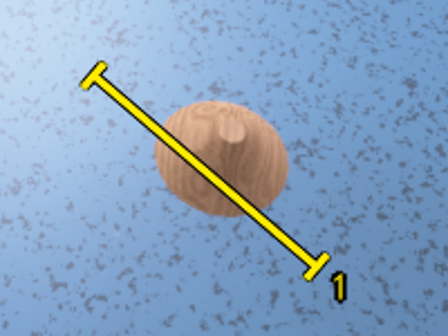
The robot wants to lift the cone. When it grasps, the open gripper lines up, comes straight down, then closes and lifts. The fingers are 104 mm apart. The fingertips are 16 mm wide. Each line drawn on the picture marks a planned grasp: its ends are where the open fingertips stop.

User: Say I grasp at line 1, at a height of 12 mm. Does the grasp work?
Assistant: No
